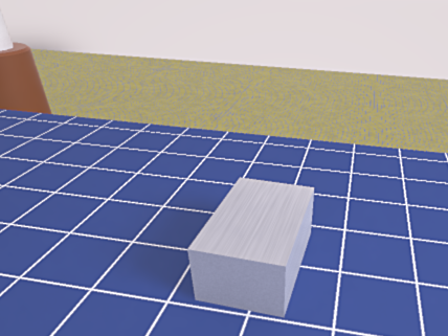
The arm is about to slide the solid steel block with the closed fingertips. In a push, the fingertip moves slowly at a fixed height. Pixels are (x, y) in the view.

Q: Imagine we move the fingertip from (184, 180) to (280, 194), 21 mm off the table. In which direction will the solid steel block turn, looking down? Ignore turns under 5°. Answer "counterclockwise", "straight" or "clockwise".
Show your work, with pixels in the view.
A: In the view, it goes mostly right.
The center of mass is at (259, 239). Projected to the push's height, it's at (259, 225).
The push's line passes above the center of mass.
Pushing right, above the center of mass, turns it clockwise.
Answer: clockwise
